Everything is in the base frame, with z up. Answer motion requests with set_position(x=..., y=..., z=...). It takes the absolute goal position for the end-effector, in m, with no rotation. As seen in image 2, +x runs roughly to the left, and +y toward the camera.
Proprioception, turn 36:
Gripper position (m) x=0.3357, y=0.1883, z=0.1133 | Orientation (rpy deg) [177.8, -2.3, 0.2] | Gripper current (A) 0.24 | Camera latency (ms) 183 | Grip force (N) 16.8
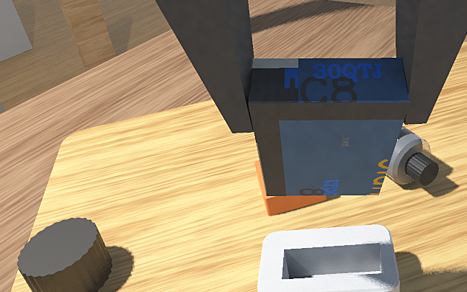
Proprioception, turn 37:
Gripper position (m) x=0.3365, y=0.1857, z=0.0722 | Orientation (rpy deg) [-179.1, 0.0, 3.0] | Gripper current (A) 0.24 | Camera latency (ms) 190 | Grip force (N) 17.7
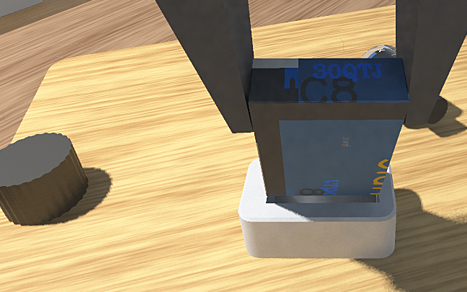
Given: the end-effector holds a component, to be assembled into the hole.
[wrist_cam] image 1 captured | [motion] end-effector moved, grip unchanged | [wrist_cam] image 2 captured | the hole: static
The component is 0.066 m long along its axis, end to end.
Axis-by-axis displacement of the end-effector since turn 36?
x=0.0008, y=-0.0026, z=-0.0411
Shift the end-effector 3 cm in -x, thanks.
set_position(x=0.3065, y=0.1857, z=0.0722)
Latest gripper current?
0.24 A
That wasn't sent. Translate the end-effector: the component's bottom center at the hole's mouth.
set_position(x=0.3365, y=0.1857, z=0.0666)
